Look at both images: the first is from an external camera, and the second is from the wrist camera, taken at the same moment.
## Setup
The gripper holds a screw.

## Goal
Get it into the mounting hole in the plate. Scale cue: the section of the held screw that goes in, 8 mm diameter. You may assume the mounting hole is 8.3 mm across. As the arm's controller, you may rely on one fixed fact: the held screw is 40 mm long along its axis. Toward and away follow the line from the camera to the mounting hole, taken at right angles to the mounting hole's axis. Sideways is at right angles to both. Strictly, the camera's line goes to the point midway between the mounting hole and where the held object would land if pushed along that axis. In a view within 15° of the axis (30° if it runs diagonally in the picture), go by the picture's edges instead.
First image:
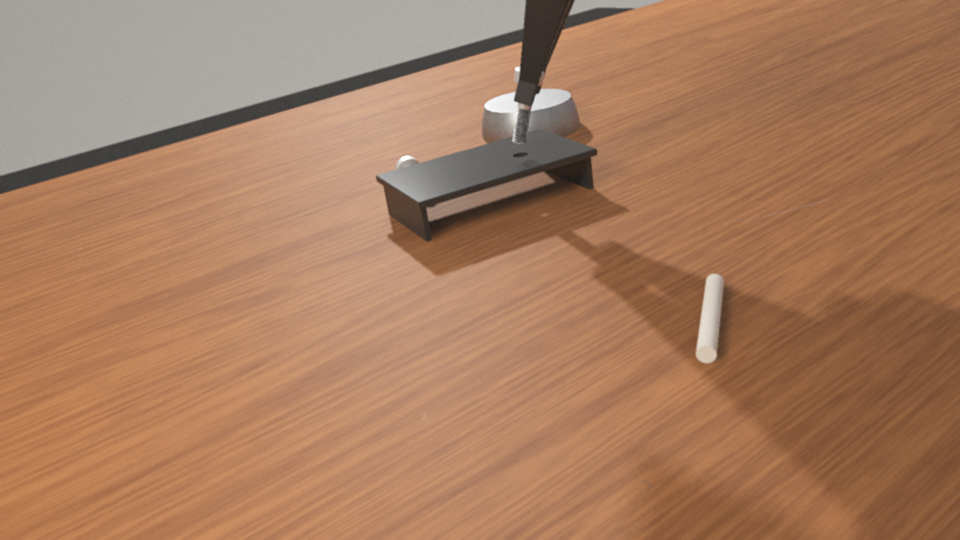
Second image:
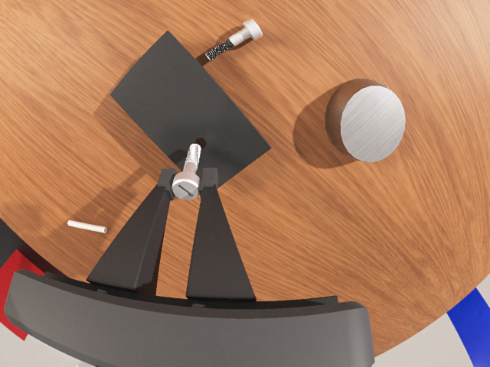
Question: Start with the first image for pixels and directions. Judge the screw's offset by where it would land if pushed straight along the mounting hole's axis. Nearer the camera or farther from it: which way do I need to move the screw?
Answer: Farther from it.
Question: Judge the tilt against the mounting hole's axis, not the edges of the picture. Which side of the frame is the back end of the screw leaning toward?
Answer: Right
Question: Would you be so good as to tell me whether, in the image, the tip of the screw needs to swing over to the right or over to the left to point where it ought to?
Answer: It needs to swing 15° over to the right.
